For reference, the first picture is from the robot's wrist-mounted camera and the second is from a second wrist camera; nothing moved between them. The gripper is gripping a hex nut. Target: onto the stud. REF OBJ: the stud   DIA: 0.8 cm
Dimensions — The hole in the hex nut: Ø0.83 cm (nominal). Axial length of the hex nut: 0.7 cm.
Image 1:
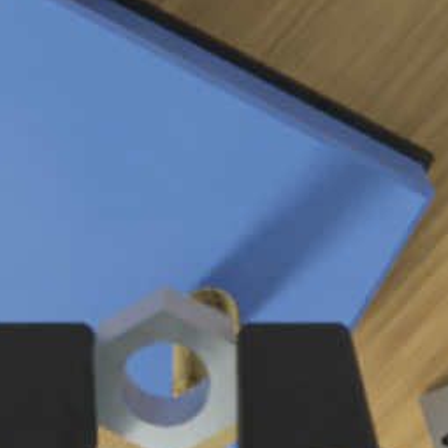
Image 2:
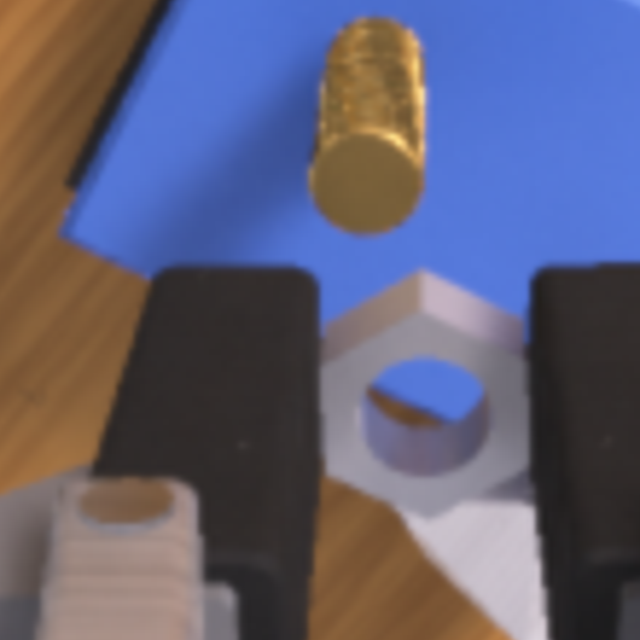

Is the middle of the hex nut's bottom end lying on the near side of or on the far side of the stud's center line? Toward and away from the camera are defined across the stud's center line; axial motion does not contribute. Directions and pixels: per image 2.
far side
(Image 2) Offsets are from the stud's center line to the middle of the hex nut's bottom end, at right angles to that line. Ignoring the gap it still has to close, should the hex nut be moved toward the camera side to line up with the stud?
Yes
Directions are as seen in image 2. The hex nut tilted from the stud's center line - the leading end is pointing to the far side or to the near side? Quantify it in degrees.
0°
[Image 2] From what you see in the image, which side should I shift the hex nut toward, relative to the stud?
The left
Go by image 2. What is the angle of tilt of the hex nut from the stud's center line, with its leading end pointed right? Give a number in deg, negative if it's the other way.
0
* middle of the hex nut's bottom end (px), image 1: (167, 356)
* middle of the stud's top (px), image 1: (208, 419)
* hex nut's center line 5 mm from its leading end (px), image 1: (166, 377)
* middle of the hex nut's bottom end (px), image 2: (424, 371)
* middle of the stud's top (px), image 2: (366, 184)
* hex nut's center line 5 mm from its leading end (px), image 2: (425, 405)
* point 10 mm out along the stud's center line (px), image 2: (362, 238)
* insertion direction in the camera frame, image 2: [-0.02, -0.29, 0.96]
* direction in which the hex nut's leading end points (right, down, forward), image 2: [-0.02, -0.29, 0.96]
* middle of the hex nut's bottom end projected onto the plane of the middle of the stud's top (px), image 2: (424, 321)
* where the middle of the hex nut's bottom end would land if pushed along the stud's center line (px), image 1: (169, 326)
